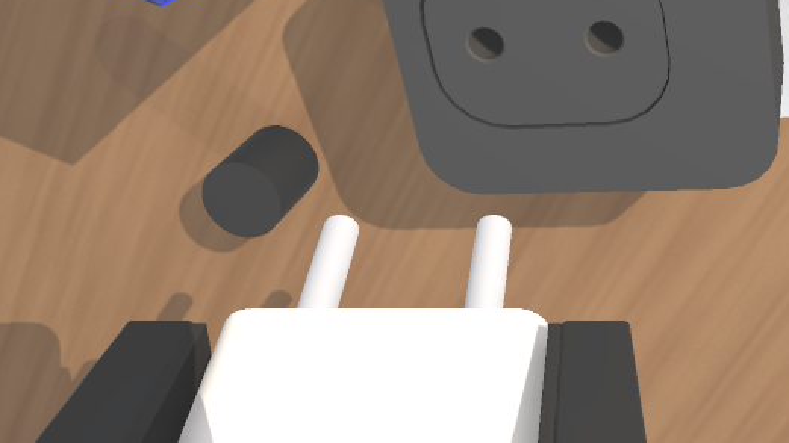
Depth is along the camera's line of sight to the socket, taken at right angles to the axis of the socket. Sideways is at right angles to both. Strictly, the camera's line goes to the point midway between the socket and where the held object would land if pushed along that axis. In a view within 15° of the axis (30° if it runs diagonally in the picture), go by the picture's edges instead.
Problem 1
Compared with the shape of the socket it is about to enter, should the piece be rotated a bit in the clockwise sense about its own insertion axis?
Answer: No

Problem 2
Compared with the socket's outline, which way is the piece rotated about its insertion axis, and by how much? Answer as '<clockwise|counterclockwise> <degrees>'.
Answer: clockwise 8

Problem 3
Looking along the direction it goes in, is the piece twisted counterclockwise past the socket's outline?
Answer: No.

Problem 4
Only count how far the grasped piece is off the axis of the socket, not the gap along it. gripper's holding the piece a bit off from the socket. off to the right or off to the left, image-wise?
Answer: to the left

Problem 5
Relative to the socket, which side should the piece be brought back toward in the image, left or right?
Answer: Right

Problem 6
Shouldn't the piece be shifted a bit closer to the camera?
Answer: Yes

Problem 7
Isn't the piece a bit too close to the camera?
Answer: No

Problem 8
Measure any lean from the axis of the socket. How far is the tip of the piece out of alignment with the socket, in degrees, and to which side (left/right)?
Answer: 10 degrees, left

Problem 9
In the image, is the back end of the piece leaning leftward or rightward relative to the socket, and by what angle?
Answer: Rightward, 10°

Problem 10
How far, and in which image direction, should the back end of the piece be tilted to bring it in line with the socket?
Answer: 10° to the left
